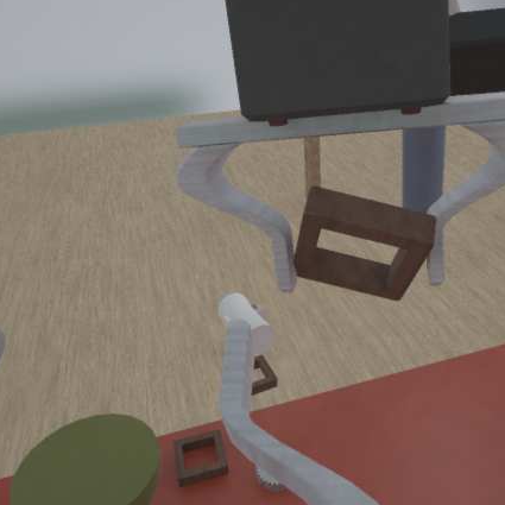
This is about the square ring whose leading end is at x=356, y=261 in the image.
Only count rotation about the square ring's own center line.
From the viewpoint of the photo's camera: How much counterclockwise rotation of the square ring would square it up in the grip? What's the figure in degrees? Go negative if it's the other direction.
17

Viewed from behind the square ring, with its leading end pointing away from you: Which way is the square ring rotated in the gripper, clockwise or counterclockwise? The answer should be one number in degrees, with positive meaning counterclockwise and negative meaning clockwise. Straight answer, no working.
17

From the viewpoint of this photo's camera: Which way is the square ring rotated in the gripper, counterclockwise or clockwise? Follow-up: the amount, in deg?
clockwise, 17°

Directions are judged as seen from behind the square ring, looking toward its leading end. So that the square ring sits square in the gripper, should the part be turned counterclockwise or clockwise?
clockwise
